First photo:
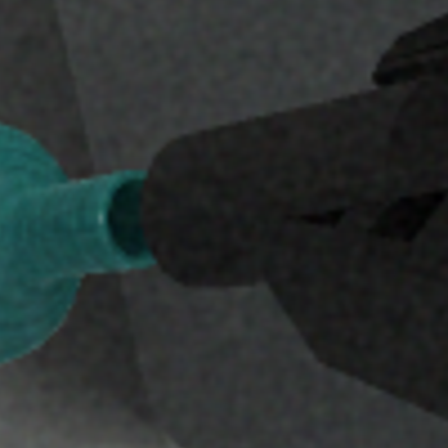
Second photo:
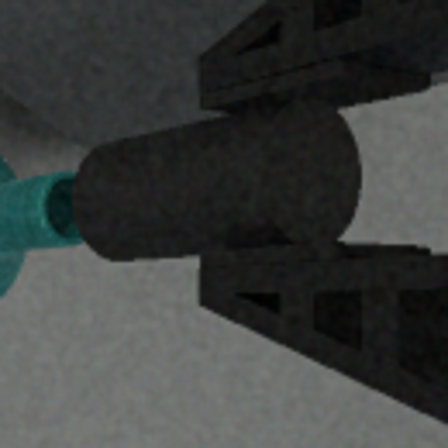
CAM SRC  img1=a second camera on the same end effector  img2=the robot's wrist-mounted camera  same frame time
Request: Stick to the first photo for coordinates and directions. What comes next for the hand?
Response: It's lined up and straight, so guide it straight on.
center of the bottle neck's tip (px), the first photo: (139, 218)
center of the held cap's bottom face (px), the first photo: (198, 211)
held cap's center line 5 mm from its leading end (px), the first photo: (236, 205)
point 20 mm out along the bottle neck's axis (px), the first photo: (291, 195)
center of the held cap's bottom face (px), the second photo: (116, 202)
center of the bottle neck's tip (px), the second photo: (70, 208)
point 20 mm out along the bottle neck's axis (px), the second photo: (187, 191)
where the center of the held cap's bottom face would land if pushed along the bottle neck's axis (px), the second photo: (72, 208)
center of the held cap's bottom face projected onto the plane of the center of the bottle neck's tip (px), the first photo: (140, 220)
